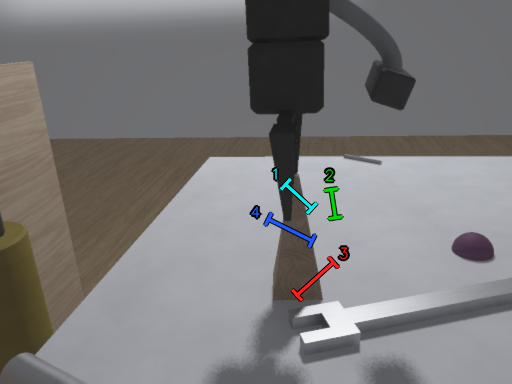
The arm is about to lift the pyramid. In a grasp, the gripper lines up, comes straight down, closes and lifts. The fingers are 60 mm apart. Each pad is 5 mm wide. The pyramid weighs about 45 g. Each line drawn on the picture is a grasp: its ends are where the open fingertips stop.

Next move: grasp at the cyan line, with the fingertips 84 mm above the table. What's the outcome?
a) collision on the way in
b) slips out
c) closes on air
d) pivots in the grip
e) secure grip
e
